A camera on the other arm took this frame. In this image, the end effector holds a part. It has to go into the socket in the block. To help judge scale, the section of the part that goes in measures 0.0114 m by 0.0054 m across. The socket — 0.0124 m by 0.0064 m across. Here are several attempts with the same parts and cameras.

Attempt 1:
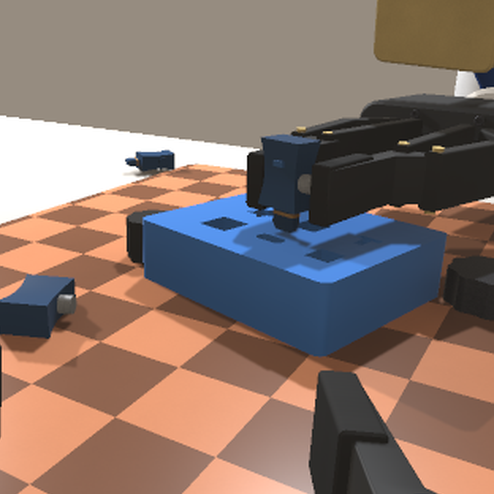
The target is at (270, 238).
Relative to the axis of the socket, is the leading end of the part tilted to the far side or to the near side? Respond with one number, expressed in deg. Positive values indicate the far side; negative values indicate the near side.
0
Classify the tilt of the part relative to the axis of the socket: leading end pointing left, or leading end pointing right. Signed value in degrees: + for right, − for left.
0
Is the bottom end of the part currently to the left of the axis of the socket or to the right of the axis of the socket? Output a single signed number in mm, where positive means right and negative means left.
+5
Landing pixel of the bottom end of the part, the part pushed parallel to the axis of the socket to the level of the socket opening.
(285, 233)

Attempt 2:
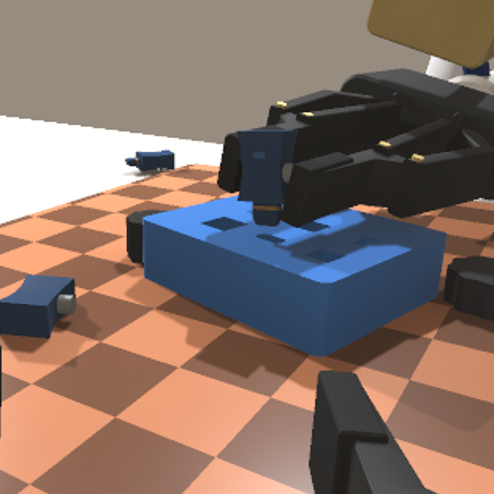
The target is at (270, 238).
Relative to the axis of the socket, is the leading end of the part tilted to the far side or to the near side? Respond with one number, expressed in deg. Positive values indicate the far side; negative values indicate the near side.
-6
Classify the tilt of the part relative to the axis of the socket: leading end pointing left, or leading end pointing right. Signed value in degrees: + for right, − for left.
+3
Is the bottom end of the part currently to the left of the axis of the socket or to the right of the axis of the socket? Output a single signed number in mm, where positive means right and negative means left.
-2
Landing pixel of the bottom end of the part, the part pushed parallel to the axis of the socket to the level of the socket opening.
(266, 238)

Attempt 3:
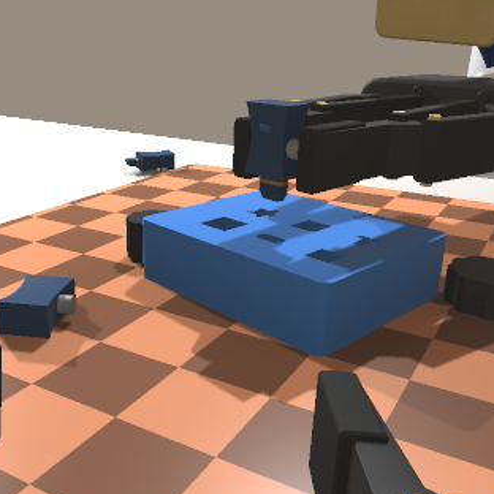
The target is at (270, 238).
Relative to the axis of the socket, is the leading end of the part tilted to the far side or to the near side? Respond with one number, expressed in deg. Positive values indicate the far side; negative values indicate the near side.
0
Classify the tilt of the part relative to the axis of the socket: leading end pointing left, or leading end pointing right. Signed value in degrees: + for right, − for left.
0
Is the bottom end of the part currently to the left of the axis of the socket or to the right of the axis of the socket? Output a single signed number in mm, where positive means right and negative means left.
0
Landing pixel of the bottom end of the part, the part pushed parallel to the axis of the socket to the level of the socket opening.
(270, 238)

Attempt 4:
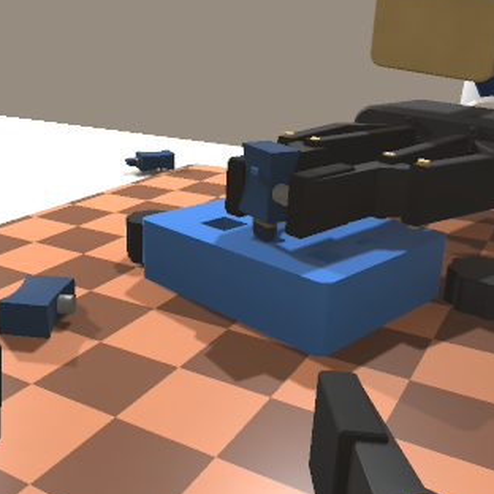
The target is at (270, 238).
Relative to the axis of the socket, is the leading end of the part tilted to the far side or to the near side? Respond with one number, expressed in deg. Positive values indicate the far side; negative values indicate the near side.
+1
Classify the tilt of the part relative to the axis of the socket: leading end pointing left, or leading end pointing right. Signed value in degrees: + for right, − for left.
-2
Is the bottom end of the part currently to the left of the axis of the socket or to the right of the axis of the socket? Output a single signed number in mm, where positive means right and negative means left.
-3
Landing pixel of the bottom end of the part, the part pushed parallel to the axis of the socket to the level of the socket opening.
(263, 239)

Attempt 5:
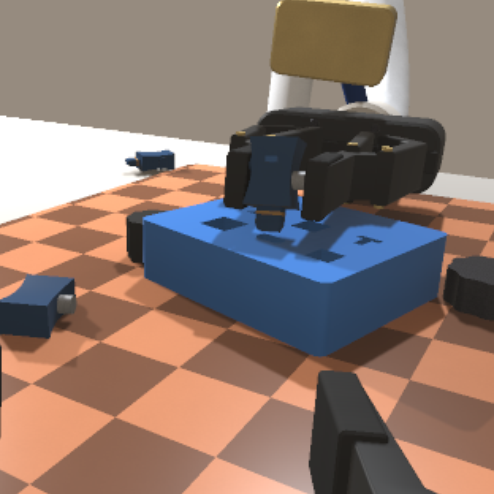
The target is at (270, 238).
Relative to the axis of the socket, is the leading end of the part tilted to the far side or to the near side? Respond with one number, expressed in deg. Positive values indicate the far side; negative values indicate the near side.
-21
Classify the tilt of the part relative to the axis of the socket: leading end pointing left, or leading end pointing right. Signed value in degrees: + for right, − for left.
-3
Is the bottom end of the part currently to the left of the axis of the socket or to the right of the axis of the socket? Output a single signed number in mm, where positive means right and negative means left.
-1
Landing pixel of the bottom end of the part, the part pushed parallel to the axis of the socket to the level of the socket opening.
(268, 237)

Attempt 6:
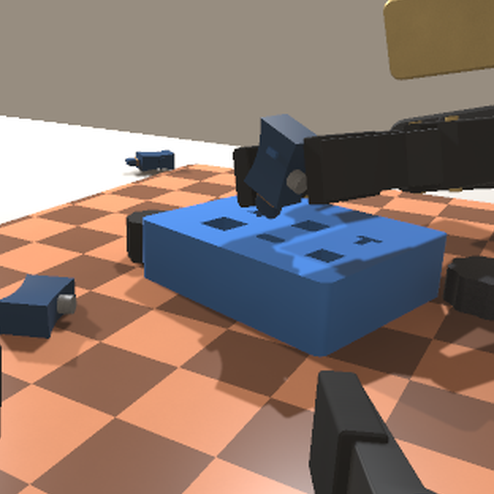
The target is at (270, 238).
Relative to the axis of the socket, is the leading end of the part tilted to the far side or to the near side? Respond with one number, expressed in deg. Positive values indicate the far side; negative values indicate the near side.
+17
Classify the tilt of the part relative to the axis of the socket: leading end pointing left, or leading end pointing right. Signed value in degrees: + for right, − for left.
-12
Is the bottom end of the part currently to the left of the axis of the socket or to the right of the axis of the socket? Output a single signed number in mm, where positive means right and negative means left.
-2
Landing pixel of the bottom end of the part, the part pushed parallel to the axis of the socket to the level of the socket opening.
(264, 239)

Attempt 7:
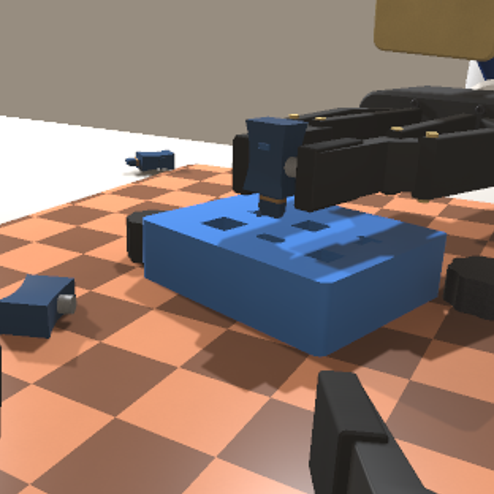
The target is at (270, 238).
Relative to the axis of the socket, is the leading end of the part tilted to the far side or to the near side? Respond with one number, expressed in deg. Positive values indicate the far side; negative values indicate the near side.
0
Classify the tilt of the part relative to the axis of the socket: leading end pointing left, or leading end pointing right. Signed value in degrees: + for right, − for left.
0
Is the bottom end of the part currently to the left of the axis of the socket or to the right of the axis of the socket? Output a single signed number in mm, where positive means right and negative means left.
0
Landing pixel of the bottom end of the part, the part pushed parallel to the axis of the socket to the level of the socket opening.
(270, 238)

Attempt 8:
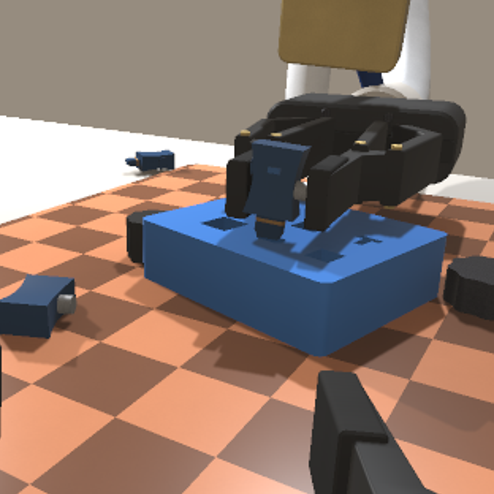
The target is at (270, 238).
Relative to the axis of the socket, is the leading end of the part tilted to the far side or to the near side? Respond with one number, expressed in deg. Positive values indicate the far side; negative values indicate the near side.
-1
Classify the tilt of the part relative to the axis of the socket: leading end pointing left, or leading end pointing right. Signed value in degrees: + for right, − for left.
-5
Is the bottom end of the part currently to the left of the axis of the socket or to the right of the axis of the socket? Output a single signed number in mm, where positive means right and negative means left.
-1
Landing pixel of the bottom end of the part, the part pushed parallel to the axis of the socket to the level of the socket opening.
(268, 239)
